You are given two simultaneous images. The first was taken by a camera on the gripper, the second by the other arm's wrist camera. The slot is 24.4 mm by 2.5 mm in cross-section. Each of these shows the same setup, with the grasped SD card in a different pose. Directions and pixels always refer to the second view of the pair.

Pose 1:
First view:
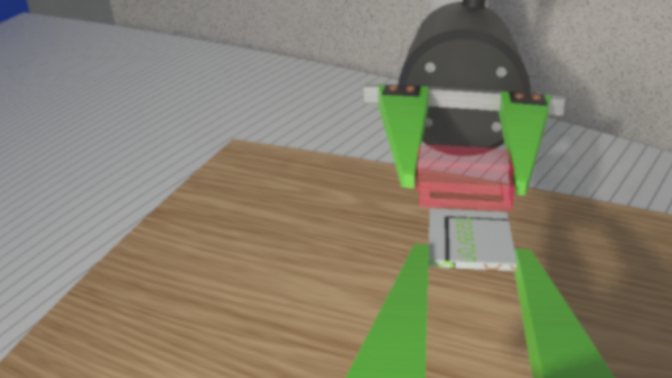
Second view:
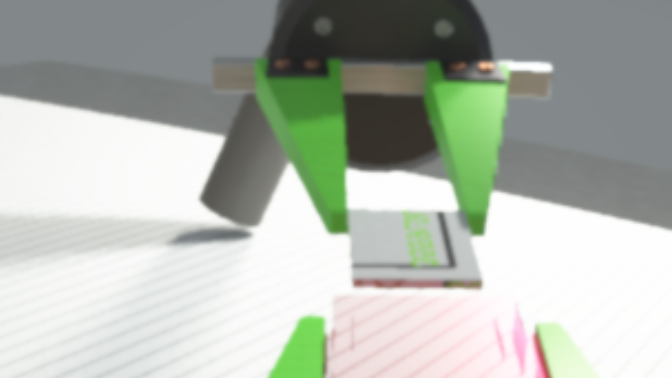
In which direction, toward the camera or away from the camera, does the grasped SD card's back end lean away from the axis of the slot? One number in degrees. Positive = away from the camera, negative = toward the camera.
0
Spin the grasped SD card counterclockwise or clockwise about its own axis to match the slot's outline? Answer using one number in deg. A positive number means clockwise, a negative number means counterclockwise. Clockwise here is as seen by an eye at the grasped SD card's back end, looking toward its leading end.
0
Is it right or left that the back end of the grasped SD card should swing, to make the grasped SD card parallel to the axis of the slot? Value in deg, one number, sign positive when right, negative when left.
0
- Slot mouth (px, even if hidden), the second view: (423, 318)
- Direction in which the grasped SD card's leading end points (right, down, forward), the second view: [0.01, 0.48, -0.88]
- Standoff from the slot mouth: 12 mm

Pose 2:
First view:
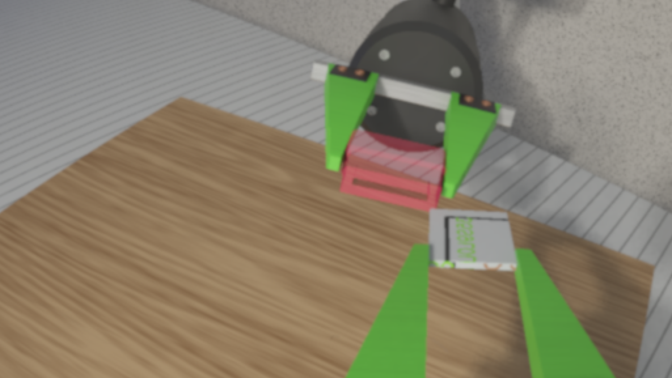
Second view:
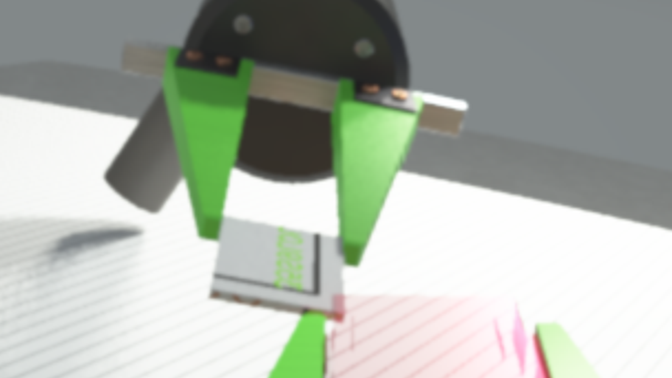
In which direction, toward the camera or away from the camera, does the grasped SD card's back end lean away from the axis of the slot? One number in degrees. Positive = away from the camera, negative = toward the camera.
0
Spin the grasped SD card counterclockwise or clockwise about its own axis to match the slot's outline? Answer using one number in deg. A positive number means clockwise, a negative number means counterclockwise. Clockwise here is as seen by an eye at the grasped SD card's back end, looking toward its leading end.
11
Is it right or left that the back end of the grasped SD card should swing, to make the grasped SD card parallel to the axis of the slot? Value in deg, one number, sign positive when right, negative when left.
0
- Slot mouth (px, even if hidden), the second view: (423, 318)
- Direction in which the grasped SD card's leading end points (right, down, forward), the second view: [0.01, 0.48, -0.88]
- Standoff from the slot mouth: 4 mm

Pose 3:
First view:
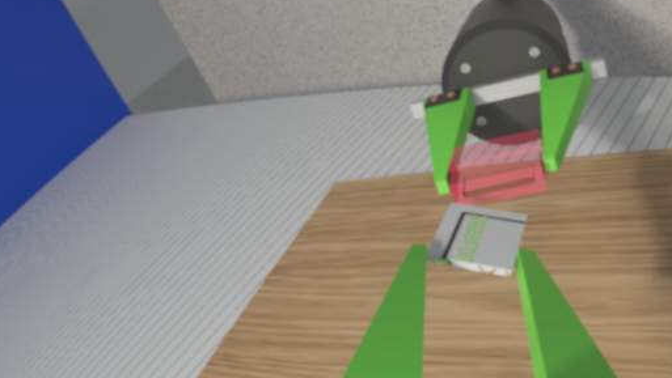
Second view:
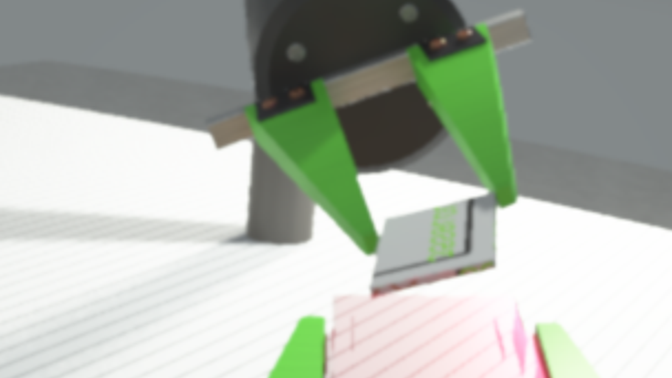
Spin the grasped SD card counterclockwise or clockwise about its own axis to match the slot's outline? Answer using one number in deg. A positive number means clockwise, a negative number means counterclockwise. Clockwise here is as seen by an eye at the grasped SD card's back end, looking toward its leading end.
-20
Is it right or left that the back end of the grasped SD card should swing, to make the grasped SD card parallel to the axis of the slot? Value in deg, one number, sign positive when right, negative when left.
-8
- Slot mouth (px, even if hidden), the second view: (423, 318)
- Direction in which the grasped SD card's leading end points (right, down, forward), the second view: [-0.13, 0.48, -0.87]
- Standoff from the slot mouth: 15 mm

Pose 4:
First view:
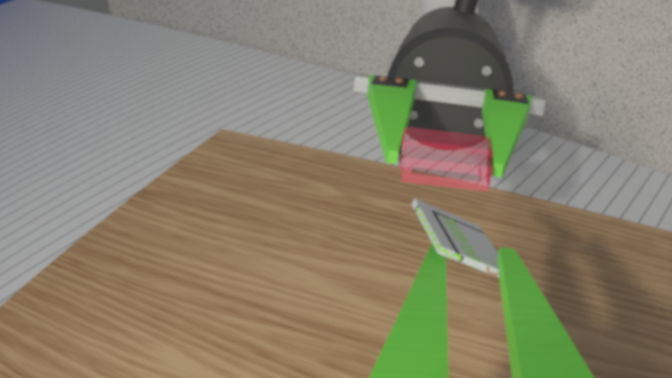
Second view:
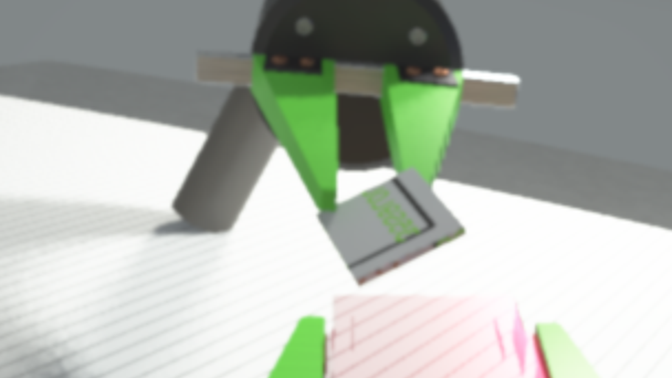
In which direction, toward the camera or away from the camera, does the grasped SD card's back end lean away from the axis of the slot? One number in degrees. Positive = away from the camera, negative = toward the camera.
-4
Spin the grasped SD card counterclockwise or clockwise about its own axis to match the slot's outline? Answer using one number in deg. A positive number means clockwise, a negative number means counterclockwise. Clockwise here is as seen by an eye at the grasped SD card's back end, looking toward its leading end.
-23
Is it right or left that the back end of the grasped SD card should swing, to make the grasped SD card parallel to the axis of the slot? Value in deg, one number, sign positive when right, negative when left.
14
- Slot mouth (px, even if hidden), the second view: (423, 318)
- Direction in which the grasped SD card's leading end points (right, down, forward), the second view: [0.27, 0.47, -0.84]
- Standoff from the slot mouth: 29 mm

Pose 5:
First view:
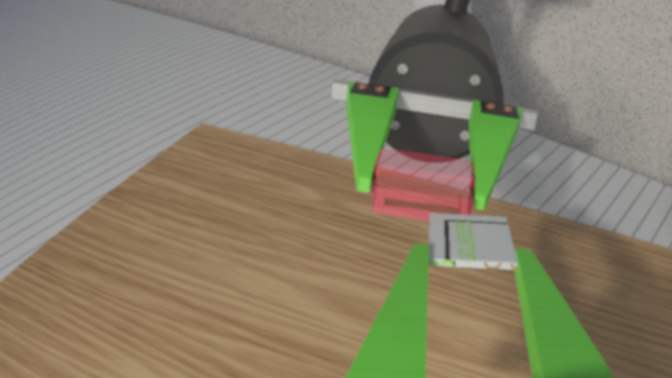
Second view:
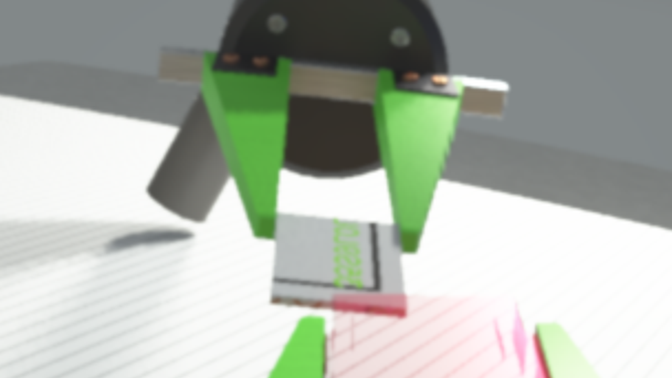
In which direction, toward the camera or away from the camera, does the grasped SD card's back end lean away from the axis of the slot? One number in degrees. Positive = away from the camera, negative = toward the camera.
-3
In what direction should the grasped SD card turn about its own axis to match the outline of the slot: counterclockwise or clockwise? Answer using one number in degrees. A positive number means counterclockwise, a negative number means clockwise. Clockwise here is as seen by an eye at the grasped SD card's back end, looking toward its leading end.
-6
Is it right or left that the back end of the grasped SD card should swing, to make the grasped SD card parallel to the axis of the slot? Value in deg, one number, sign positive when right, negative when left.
-1
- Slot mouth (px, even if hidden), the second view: (423, 318)
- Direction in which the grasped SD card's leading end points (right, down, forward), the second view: [0.01, 0.53, -0.85]
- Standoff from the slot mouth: 4 mm

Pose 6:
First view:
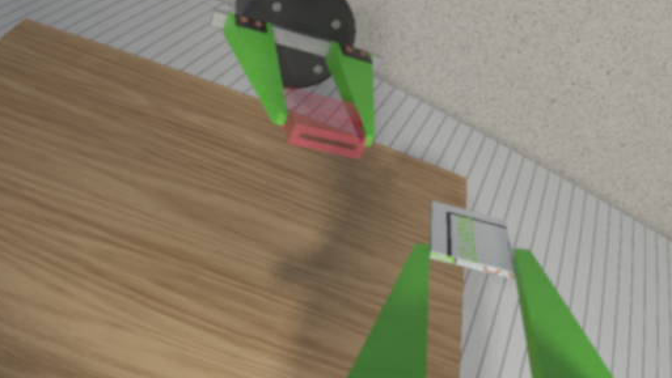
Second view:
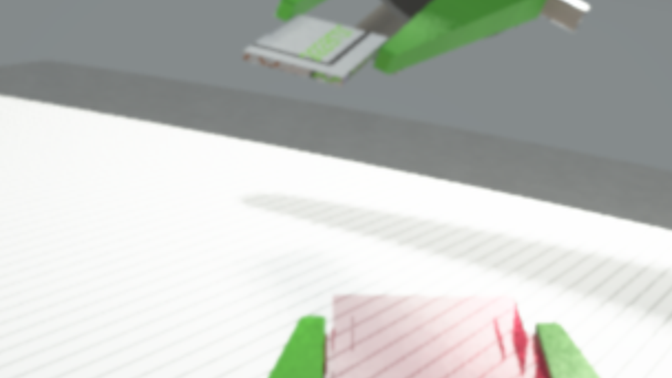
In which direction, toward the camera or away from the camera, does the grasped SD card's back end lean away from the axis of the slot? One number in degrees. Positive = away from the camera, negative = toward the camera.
-1
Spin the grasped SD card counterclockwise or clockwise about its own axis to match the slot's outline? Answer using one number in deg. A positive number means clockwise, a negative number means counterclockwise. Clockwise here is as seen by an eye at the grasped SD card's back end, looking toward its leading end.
8
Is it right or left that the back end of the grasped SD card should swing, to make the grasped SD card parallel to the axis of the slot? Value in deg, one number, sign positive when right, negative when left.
-22
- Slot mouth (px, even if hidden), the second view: (423, 318)
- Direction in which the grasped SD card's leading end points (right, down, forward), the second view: [-0.35, 0.48, -0.80]
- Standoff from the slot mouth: 72 mm
